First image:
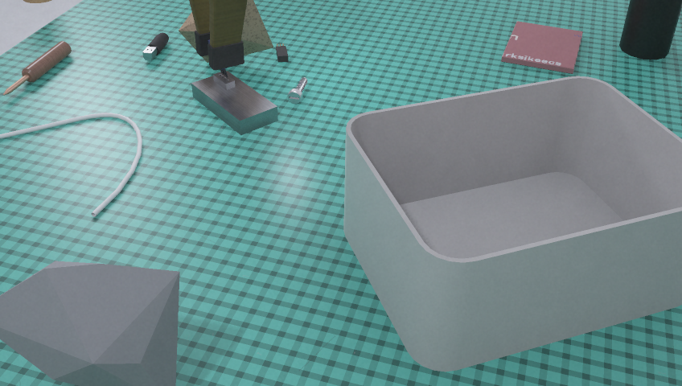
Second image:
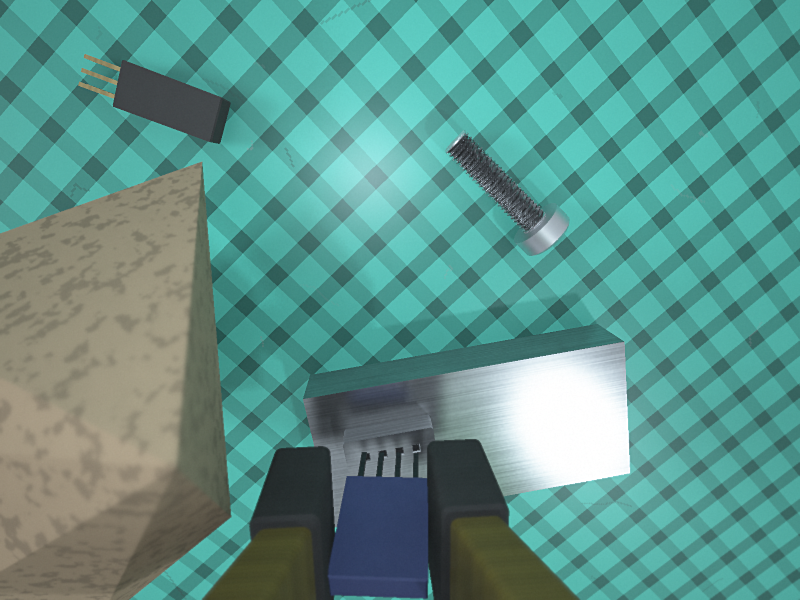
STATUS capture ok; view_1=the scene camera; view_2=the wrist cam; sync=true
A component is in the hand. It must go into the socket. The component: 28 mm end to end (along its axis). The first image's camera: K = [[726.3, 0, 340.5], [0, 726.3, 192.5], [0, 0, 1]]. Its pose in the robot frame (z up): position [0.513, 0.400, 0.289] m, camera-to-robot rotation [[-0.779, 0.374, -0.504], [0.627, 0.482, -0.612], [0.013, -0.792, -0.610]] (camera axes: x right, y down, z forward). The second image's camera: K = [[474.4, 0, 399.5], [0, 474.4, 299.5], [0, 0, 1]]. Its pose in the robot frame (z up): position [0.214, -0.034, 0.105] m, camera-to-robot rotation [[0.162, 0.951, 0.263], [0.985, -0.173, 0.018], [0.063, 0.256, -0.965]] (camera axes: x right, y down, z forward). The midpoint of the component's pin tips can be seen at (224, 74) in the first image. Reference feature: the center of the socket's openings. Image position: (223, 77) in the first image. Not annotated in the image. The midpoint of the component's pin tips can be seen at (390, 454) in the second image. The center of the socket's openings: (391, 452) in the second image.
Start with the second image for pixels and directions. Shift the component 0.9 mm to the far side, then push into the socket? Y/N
No. Swing the component's back end 7 deg right and 10 deg to the near side, pivoting on its tip. Turn it 8 deg counterclockwise, as seen from its back end. Then make that move, and slide it straight in.
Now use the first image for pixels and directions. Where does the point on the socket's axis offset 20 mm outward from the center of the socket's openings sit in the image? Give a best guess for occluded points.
(221, 53)
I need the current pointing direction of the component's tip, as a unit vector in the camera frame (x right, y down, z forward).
[0.20, 0.78, 0.59]
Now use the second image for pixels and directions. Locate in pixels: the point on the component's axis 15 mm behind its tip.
(384, 516)
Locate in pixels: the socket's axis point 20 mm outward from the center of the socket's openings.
(396, 521)
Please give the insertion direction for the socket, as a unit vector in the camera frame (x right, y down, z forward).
[-0.06, -0.26, 0.96]
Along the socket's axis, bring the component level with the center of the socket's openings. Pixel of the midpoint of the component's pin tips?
(389, 449)
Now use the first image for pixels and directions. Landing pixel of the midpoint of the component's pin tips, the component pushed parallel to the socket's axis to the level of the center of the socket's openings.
(224, 77)
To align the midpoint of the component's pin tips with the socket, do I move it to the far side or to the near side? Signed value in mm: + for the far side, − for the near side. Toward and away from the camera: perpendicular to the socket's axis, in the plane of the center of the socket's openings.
-0.5
